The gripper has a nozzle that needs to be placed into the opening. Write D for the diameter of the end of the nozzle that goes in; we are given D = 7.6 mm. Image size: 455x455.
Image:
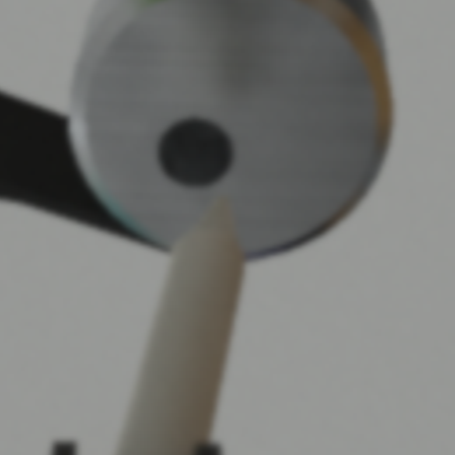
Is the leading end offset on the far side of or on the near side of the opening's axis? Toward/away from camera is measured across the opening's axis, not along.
Near side
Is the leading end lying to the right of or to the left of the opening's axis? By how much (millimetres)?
Right, 4.0 mm
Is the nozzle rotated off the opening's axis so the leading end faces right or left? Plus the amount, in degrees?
Right, 5 degrees
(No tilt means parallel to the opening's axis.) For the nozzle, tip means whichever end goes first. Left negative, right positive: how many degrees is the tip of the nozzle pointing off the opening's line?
5°
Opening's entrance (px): (195, 153)
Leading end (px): (223, 200)
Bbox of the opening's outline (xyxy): [157, 117, 233, 187]
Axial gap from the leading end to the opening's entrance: 16.2 mm
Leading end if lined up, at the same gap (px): (190, 205)
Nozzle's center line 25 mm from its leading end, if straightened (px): (217, 295)
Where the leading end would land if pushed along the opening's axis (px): (226, 148)
